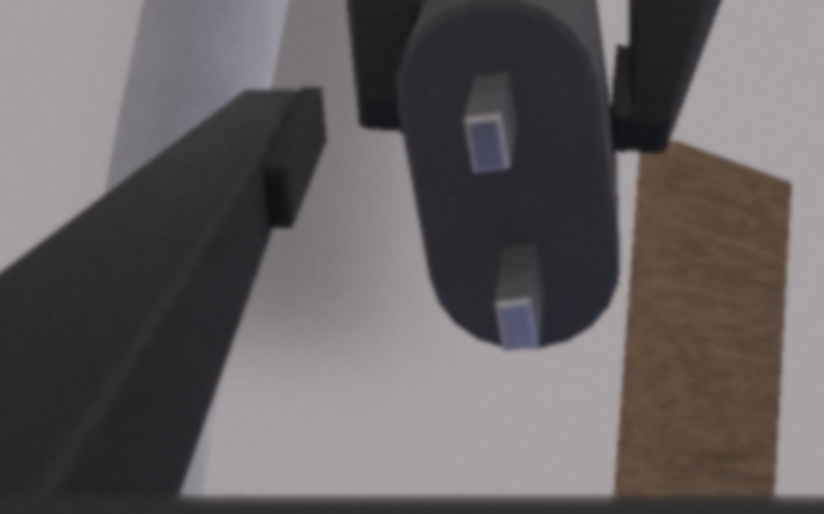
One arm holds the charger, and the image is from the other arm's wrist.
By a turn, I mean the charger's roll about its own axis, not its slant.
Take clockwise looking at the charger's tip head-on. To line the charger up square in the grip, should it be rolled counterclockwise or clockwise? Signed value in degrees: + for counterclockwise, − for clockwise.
-13

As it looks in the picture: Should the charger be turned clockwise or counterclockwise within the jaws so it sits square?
Clockwise

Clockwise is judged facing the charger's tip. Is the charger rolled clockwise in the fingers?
No
